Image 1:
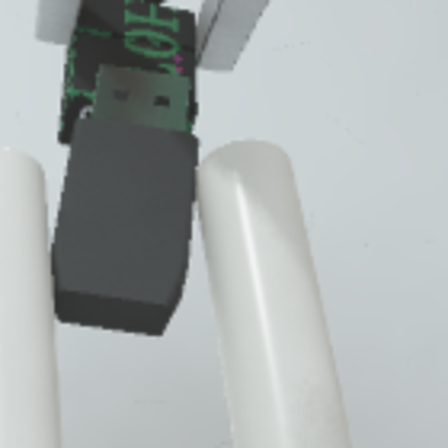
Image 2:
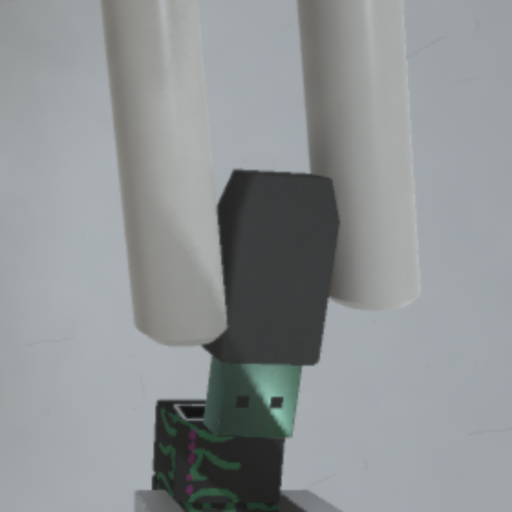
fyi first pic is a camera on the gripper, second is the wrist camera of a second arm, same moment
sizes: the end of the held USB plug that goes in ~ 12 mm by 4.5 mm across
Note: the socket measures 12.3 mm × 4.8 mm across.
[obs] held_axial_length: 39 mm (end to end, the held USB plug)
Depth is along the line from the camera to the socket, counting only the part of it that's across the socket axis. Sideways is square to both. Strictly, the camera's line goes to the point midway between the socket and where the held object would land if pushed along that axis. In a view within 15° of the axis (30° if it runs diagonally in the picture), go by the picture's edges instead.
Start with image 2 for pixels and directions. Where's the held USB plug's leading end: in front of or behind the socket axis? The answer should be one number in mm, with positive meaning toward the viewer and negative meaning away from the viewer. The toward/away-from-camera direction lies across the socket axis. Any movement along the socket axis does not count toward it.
+10

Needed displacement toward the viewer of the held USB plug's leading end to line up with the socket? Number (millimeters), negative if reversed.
-10

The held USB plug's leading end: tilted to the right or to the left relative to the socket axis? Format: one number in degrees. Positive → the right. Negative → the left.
-3

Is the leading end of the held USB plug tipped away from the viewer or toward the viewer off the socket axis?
toward

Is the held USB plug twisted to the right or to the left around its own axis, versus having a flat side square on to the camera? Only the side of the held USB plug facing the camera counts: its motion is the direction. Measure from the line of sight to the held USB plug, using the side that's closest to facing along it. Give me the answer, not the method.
right

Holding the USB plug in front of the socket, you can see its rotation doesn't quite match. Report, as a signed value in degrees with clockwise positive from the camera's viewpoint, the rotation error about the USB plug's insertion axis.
-5 degrees
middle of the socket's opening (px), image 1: [126, 129]
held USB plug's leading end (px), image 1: [143, 82]
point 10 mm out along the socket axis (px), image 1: [124, 180]
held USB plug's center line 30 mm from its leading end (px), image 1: [120, 251]
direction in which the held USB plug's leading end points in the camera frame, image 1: [0.15, -0.70, 0.70]
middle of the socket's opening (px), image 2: [218, 412]
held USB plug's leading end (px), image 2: [246, 431]
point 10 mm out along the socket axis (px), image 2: [222, 355]
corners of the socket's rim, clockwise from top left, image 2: [177, 405], [249, 405], [262, 419], [186, 419]
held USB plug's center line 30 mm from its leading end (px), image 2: [273, 237]
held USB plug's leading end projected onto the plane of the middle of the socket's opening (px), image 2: [245, 445]
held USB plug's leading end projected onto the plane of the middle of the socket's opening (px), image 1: [143, 70]
